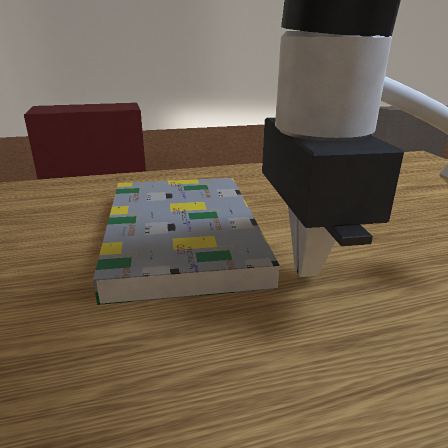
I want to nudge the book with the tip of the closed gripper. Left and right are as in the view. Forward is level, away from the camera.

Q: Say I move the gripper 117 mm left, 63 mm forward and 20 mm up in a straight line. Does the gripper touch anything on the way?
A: Yes.
